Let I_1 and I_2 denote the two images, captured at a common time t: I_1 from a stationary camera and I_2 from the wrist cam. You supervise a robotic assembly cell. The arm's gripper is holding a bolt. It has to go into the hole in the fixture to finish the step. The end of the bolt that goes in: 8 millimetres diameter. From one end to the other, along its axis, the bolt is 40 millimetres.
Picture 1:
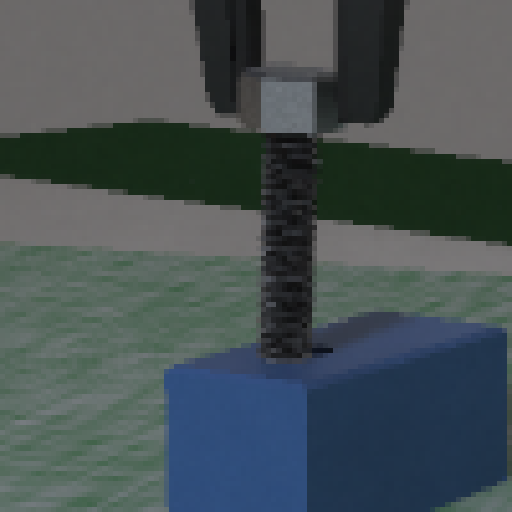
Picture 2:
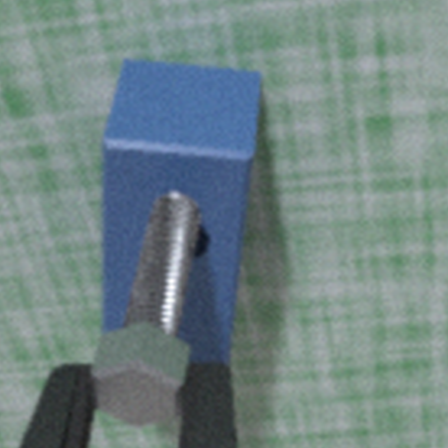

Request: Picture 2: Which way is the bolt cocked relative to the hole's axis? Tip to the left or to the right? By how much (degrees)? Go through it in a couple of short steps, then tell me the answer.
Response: Tip at (176, 210)
30 mm back along its center line: (146, 347)
If it were straight, that would be at (156, 347)
The difference has a component of 9.5 px to the left
At about 7.07 px/mm, that's 9.5 / 7.07 = 1.3 mm
Its tail end leans asin(1.3 / 30) = 2° that way, so its tip points to the right
So: right, 2°
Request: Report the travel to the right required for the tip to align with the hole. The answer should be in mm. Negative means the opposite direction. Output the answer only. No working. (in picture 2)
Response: 2.0
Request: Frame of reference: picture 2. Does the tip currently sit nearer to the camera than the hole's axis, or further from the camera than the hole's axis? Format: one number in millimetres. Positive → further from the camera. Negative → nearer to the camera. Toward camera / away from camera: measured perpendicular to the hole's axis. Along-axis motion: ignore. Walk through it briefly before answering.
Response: Picture 2: tip at (176, 210), hole at (184, 240)
Picture 1: tip at (284, 357), hole at (302, 350)
Let g be the gap along the axis, d the offset away from picture 2's camera, and s the offset to the right in picture 2
s ≈ -2.0 mm
In picture 2 it looks -4.5 mm out along the axis: 0.66 g + 0.75 d + 0.01 s = -4.5
In picture 1 it looks -0.9 mm out along the axis: 0.98 g + 0.15 d + 0.12 s = -0.9
Solving: g = 0.3 mm, d = -6.2 mm
So: -6.2
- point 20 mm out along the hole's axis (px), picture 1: (300, 209)
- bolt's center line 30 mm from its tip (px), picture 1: (291, 141)
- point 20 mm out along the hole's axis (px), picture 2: (172, 327)
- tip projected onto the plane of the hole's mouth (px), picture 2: (176, 209)
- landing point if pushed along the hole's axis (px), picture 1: (284, 359)
